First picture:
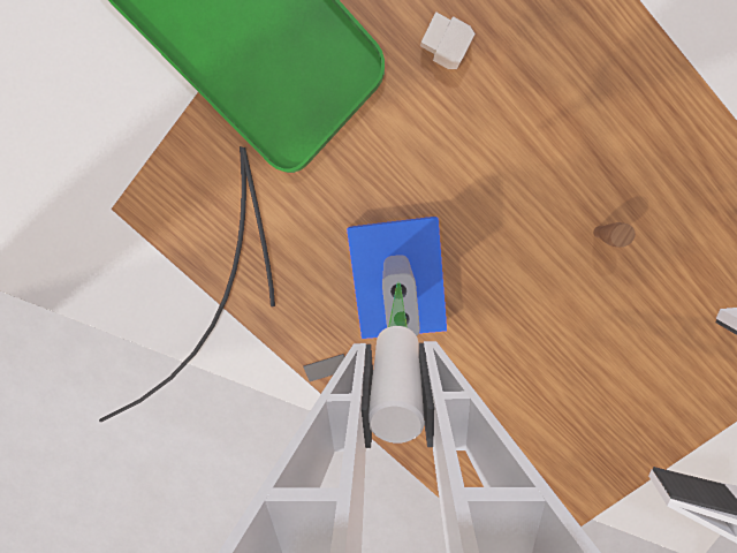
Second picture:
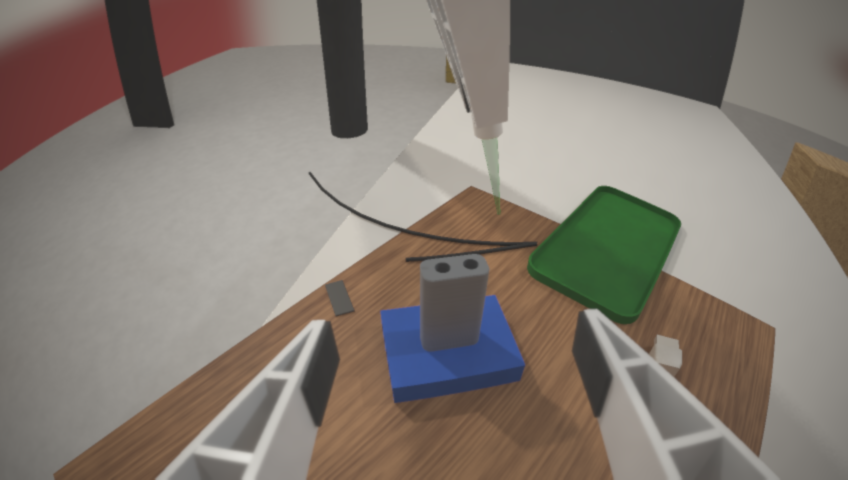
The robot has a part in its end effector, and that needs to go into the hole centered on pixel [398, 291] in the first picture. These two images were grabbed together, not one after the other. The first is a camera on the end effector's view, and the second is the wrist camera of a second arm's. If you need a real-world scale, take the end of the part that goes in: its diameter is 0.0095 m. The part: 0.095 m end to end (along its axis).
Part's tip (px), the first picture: (398, 283)
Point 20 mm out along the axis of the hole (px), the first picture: (399, 300)
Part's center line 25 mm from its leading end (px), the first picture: (398, 306)
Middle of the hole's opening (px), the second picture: (470, 264)
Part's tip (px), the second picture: (498, 214)
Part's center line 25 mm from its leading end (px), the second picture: (494, 179)
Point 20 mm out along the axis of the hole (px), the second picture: (473, 240)
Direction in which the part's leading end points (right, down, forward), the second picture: [0.20, 0.79, 0.59]
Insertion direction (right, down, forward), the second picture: [0.00, 0.79, 0.61]
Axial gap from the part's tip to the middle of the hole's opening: 39 mm
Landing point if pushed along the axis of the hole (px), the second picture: (492, 261)
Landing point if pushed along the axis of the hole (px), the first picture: (396, 268)

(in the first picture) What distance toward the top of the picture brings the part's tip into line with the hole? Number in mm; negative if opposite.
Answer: -15

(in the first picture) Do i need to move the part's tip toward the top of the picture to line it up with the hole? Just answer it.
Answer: No

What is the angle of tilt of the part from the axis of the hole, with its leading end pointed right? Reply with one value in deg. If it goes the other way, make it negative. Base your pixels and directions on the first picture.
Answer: 2

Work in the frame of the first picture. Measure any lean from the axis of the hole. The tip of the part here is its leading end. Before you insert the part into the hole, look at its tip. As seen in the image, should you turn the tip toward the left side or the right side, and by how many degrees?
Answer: The left side, 2 degrees

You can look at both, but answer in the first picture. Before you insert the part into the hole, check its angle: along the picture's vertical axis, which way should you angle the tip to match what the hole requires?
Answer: Down

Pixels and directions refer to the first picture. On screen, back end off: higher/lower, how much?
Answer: Lower, 11°
